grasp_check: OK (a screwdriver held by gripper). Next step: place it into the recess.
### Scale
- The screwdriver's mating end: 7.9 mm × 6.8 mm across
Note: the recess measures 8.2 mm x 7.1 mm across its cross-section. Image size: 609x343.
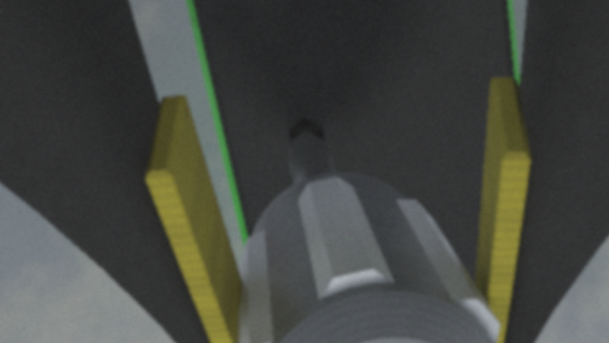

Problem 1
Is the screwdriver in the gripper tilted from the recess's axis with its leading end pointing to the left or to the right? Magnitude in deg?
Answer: left, 4.1 degrees

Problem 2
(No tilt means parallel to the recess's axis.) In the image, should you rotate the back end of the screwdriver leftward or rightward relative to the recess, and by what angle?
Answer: Leftward, 4.1°
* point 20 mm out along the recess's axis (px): (305, 166)

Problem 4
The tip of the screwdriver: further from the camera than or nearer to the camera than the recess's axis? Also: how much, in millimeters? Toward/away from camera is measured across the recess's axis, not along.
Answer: further, 0.1 mm

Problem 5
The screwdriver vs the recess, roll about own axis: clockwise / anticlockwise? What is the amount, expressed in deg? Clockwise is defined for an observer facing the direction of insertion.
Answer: clockwise, 5.4 degrees
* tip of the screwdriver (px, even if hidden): (306, 149)
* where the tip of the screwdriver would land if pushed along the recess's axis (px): (306, 136)

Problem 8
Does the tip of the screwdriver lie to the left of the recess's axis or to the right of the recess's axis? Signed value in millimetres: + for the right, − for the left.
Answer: 0.0

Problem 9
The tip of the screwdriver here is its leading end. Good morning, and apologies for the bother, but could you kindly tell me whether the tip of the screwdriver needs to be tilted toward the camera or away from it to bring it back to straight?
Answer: Toward

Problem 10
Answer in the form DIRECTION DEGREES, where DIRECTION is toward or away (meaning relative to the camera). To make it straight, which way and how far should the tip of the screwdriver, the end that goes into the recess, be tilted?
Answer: toward 4.4
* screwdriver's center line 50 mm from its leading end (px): (329, 225)
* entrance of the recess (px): (306, 136)
